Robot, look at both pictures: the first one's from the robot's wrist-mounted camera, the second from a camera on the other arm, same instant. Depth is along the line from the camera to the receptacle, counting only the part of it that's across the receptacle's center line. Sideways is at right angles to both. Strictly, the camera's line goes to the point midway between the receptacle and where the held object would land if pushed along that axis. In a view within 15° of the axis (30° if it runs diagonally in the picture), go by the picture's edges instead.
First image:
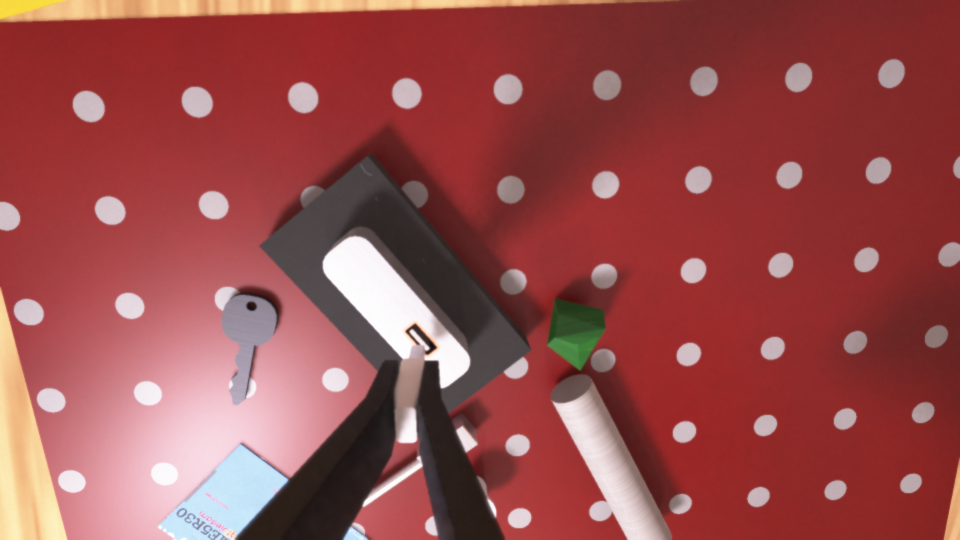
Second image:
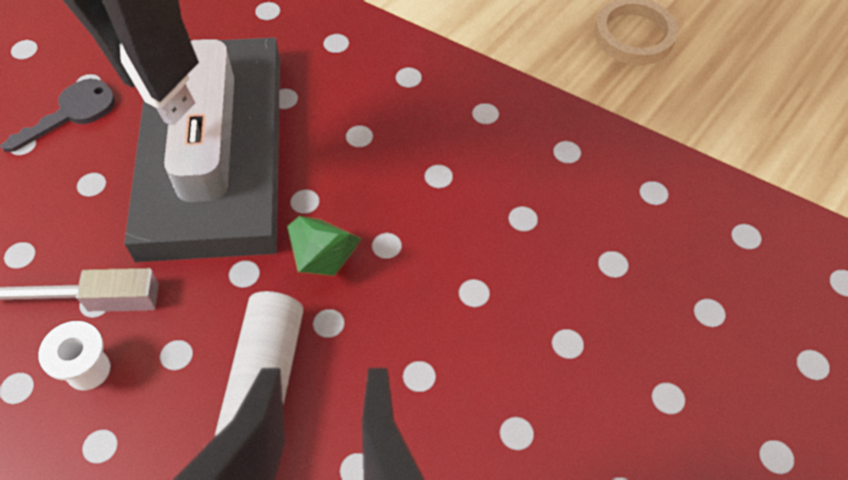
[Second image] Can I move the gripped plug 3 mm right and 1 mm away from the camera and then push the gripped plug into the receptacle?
No. Tilt the gripped plug's tail end 6° right, pivoting on its leading end. Twist it 38° counterclockwise, as seen from its tail end. Then make that move, and guide it straight in.
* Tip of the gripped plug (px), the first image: (418, 360)
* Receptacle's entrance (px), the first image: (421, 339)
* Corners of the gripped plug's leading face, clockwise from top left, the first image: (411, 344), (424, 344), (425, 376), (412, 376)
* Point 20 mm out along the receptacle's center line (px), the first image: (420, 363)
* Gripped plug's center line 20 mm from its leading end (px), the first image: (412, 392)
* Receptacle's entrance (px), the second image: (195, 129)
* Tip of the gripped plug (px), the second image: (180, 112)
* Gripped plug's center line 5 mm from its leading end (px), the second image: (175, 103)
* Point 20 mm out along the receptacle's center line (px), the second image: (182, 91)
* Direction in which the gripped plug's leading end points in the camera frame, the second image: [0.10, 0.51, 0.85]
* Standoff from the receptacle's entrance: 12 mm
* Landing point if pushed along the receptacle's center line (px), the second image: (188, 133)
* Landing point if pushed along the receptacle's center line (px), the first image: (419, 347)
